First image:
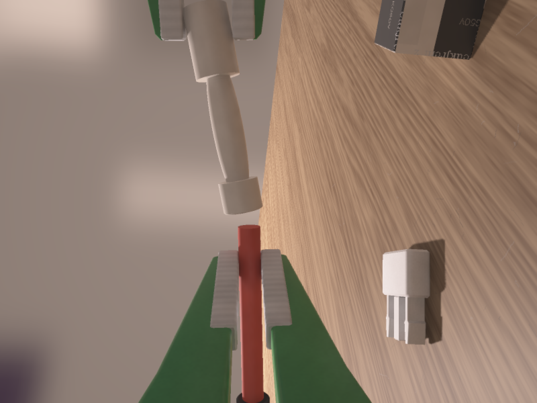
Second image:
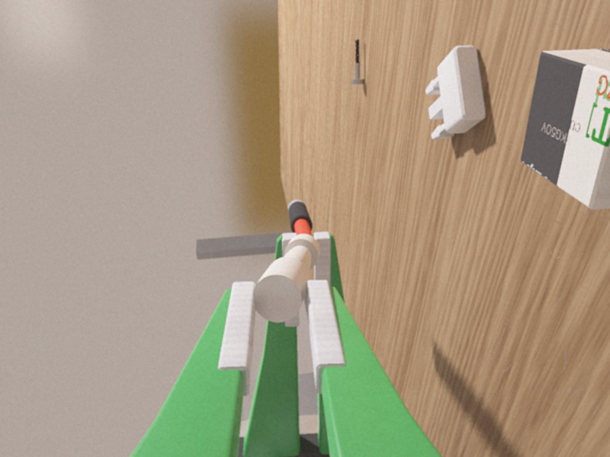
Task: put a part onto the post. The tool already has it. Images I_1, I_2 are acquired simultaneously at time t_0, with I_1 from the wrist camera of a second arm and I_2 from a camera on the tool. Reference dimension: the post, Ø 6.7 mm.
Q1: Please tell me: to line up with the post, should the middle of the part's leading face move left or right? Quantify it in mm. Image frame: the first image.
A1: right, 1.5 mm

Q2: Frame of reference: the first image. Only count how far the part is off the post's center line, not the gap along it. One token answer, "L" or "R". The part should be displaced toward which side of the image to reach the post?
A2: R

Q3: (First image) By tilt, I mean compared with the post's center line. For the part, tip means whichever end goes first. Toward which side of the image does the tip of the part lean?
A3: Right

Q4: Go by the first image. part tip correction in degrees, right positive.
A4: -9.4

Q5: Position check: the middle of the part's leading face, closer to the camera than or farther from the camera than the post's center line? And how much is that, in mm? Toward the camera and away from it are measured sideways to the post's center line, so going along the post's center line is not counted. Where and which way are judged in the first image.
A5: farther, 0.9 mm

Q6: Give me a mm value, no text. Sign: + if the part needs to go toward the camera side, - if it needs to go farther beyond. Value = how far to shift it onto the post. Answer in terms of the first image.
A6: 0.9
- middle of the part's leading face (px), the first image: [243, 210]
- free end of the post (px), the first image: [249, 226]
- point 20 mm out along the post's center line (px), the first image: [247, 158]
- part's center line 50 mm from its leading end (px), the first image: [210, 37]
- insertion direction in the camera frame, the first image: [0.02, 0.99, 0.13]
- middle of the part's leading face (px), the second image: [304, 249]
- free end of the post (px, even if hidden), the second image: [307, 249]
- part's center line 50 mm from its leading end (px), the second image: [282, 289]
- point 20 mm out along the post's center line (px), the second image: [310, 261]
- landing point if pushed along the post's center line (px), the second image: [303, 247]
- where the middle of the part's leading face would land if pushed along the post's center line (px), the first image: [244, 226]
